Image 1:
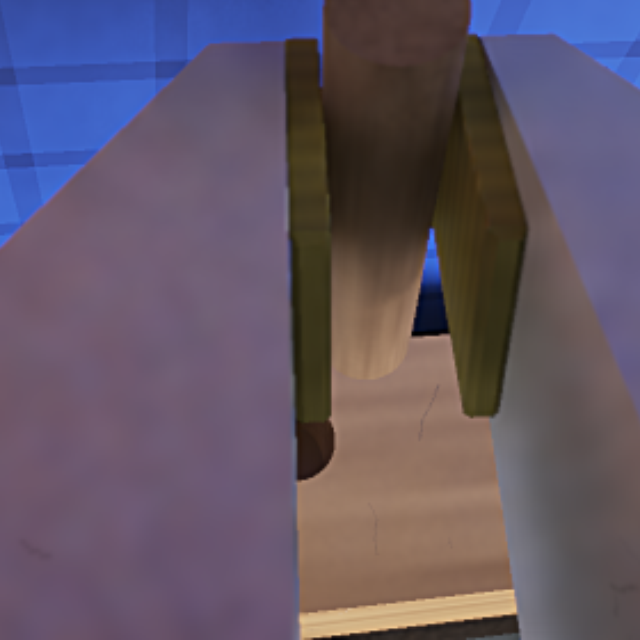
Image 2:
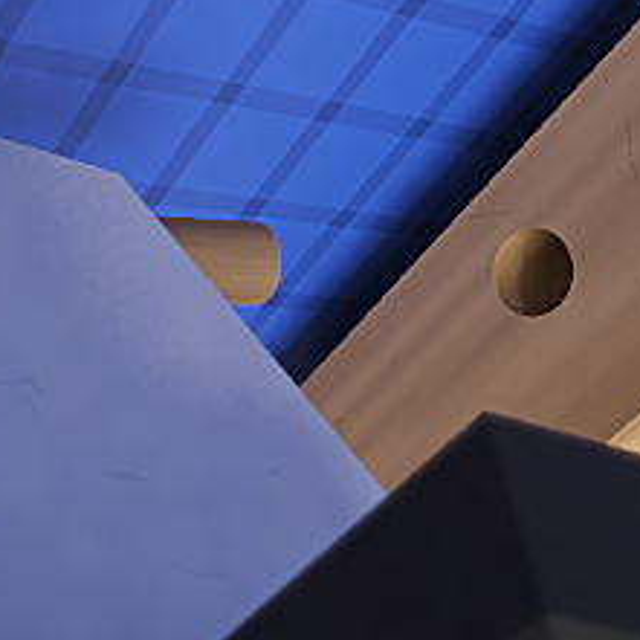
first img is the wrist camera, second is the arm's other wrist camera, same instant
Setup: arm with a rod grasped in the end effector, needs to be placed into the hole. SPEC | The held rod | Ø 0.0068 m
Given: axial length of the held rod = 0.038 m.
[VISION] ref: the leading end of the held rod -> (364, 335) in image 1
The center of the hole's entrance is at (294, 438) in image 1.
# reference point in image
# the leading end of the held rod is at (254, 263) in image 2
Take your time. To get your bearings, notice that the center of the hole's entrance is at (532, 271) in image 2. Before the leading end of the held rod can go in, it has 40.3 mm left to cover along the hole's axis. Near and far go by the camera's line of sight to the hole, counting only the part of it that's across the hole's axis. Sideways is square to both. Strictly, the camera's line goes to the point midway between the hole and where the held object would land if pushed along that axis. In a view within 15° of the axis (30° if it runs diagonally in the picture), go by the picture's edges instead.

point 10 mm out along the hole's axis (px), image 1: (306, 410)
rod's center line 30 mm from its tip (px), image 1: (386, 110)
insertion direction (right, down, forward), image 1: [-0.12, 0.55, 0.83]
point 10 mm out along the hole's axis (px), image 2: (467, 263)
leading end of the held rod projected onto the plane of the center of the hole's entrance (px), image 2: (554, 298)
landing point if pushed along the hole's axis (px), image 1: (299, 472)

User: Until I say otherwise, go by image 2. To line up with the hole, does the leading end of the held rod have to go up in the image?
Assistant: yes

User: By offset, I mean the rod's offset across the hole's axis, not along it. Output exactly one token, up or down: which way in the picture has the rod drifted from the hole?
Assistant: down

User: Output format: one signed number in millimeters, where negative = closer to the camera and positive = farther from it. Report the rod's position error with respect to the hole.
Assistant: -3

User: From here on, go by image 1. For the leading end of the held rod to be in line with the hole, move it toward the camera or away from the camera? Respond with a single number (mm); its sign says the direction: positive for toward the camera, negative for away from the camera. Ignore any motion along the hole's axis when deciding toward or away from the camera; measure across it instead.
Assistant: -3

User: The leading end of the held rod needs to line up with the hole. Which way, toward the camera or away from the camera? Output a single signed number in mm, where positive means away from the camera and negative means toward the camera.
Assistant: 3
